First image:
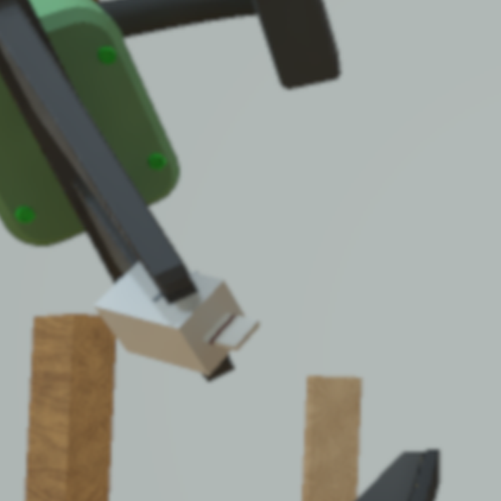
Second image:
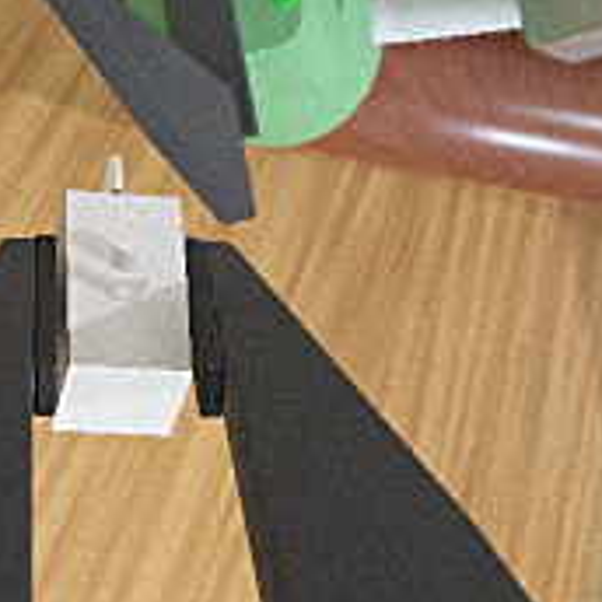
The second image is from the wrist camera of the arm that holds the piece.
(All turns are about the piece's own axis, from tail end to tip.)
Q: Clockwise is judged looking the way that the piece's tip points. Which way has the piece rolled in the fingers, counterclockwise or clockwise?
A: Clockwise
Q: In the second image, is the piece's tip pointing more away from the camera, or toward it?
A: Away
